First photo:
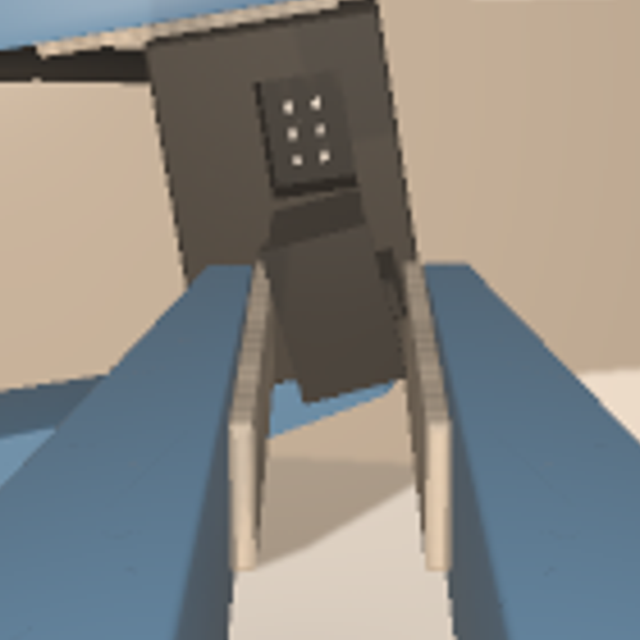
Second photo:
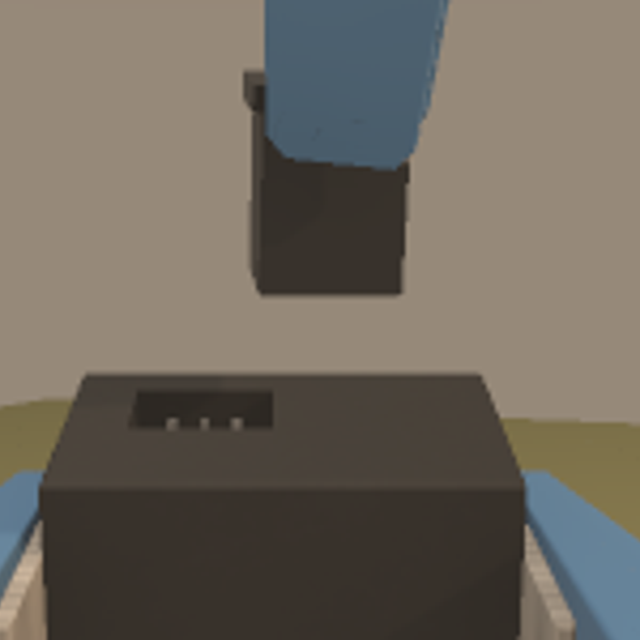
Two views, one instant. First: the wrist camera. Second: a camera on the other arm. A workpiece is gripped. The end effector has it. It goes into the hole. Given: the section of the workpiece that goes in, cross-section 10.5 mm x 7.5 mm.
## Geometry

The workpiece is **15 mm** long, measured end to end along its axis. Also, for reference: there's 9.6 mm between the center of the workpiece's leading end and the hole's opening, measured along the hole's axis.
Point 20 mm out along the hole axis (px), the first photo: (296, 178)
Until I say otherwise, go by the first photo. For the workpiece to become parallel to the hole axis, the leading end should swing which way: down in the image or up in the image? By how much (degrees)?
Down, 2 deg
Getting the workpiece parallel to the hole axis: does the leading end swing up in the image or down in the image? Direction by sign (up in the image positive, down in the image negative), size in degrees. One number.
-2
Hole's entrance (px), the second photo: (203, 409)
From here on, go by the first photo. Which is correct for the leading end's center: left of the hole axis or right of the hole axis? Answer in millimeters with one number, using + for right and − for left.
3
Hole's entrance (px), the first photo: (306, 135)
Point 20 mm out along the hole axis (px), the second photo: (198, 149)
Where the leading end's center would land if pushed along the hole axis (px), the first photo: (334, 231)
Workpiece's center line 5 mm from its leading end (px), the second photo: (325, 218)
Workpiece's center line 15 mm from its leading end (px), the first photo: (334, 314)
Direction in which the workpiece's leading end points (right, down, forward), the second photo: [-0.03, 0.96, 0.27]
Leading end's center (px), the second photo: (323, 284)
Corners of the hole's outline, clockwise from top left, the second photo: (137, 390), (274, 390), (273, 429), (126, 429)
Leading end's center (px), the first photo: (332, 258)
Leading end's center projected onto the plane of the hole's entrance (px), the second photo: (322, 403)
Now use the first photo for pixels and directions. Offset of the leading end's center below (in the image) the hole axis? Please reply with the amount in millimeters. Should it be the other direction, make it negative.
9
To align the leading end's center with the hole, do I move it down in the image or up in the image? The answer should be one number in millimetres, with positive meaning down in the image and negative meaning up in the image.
-9
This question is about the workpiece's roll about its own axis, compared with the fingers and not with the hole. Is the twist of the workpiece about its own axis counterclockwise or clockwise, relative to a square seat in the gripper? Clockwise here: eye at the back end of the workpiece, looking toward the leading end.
Counterclockwise
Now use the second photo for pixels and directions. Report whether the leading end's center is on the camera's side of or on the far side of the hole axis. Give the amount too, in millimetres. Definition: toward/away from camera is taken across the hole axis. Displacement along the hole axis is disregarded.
Far side, 1 mm
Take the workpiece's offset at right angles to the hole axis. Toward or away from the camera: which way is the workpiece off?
Away from the camera
